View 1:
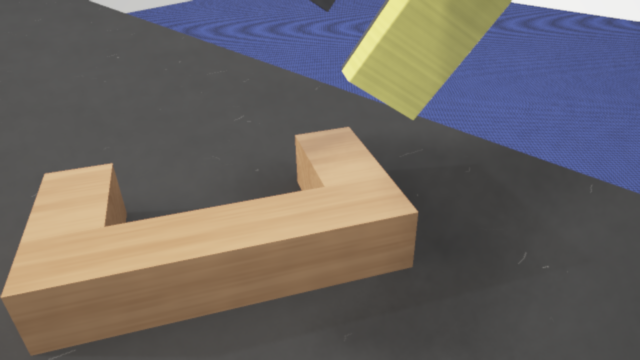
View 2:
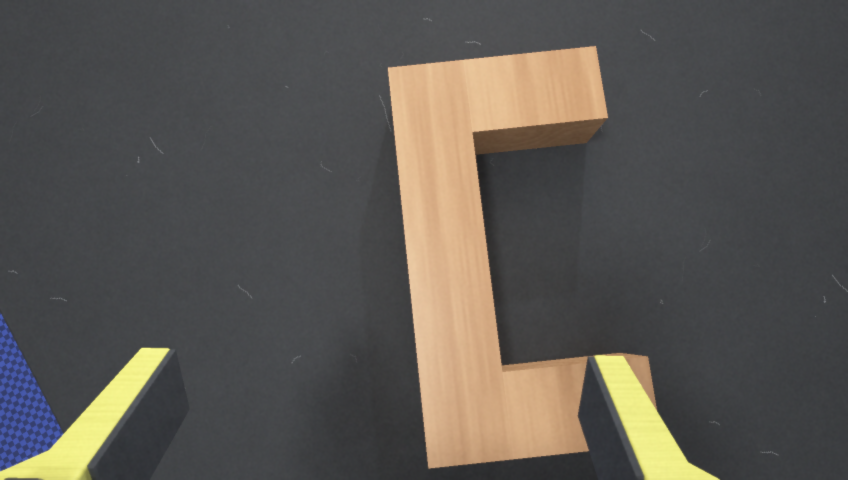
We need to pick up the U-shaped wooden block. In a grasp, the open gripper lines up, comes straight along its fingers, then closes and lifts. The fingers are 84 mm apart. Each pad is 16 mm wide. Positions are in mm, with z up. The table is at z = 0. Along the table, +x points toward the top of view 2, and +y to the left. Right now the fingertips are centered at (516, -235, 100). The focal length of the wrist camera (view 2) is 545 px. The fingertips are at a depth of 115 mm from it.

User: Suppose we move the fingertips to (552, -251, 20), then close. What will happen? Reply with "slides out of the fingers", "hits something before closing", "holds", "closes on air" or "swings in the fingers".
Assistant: holds

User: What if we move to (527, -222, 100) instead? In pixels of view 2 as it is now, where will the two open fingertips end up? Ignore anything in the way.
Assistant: (125, 326) and (516, 332)

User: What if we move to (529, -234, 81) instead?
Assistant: (217, 316) and (553, 321)

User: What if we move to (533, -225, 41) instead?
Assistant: (238, 307) and (497, 311)
